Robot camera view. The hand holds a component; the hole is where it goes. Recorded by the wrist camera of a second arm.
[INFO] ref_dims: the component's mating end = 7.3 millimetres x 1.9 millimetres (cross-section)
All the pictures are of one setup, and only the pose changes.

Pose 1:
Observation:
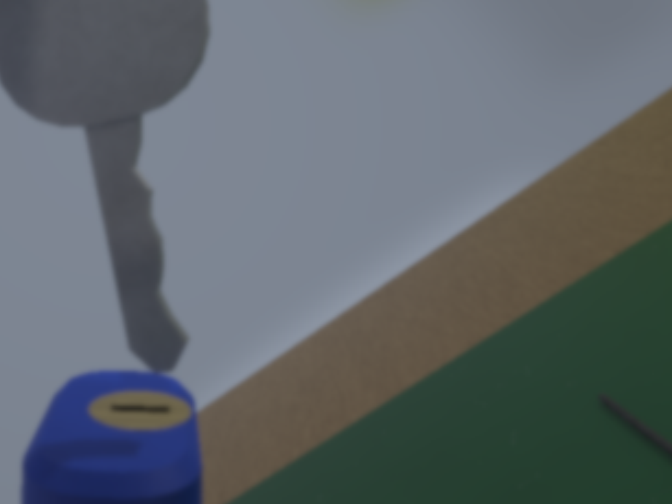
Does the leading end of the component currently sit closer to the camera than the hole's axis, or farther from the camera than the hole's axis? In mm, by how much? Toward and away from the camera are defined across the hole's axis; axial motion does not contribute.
Closer, 8 mm
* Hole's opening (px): (140, 409)
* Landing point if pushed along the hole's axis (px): (165, 435)

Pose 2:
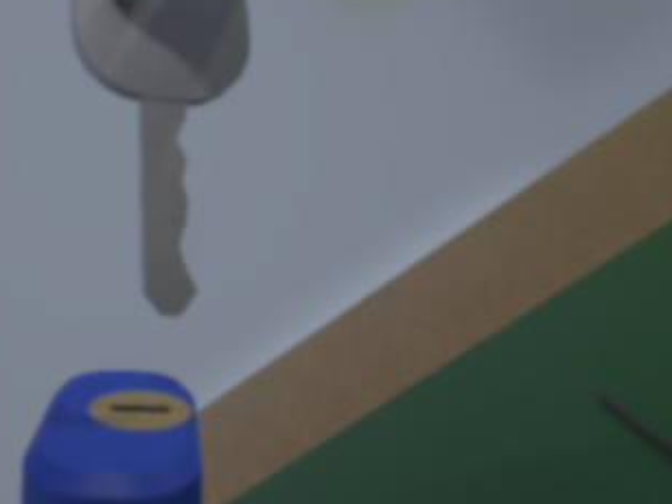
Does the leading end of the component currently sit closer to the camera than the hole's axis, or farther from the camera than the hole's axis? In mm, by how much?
0 mm
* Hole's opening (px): (140, 409)
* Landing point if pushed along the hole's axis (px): (171, 410)

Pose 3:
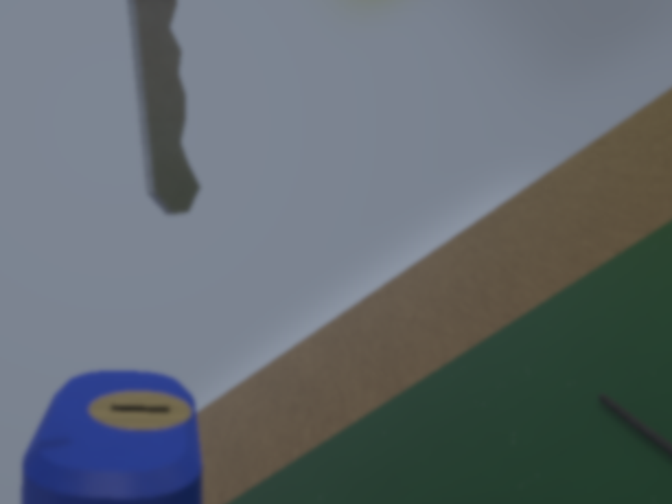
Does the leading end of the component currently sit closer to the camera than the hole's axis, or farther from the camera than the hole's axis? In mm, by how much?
Closer, 2 mm
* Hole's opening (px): (140, 409)
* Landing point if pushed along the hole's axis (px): (177, 417)

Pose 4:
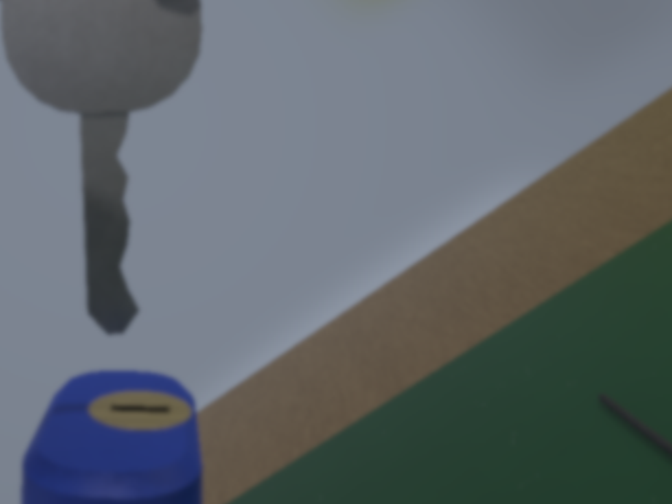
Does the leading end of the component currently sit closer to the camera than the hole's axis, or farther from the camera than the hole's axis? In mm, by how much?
Farther, 4 mm
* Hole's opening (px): (140, 409)
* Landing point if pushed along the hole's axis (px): (114, 399)

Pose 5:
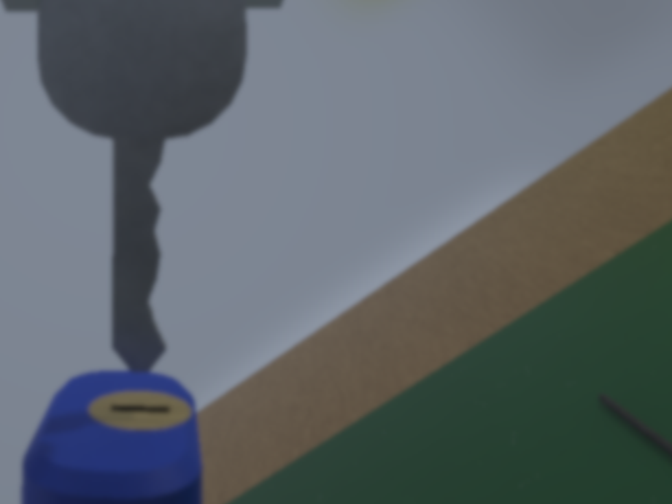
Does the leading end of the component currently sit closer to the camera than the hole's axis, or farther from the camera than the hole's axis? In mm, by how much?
0 mm
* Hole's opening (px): (140, 409)
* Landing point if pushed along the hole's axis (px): (140, 409)

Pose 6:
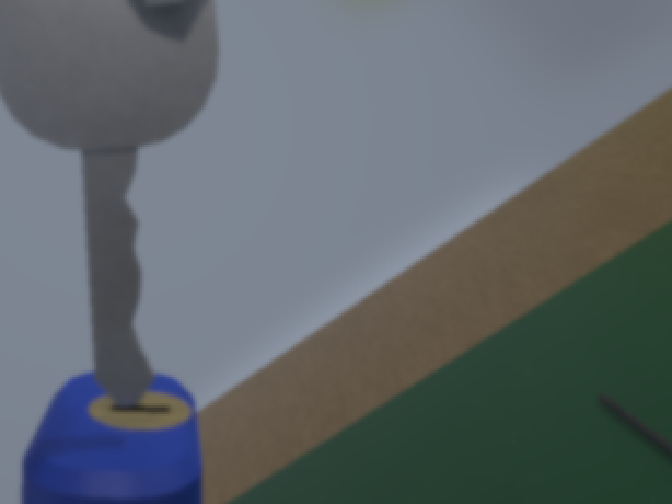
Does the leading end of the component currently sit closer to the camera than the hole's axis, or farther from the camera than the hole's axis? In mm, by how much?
Closer, 8 mm
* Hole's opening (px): (140, 409)
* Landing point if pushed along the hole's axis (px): (128, 435)

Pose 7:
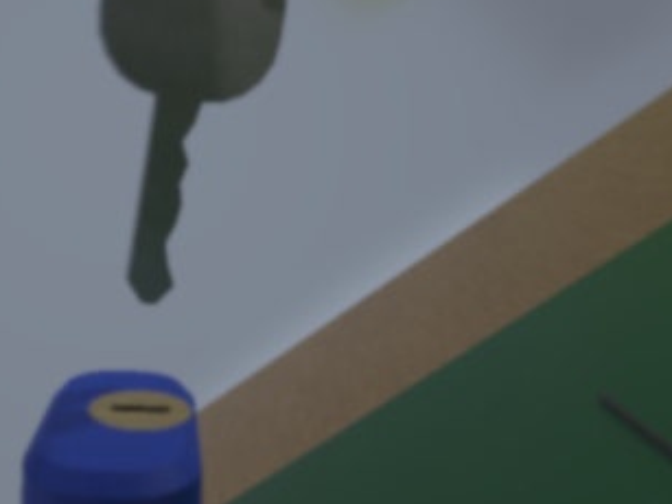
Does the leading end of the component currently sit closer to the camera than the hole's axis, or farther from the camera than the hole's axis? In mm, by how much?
Farther, 10 mm
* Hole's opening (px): (140, 409)
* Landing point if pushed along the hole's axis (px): (146, 382)

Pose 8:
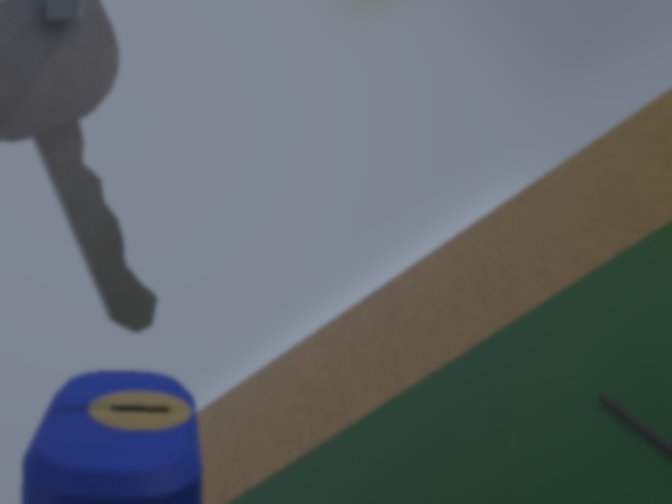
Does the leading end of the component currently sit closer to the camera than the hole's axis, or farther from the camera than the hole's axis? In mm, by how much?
Farther, 4 mm
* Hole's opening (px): (140, 409)
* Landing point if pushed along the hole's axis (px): (142, 399)
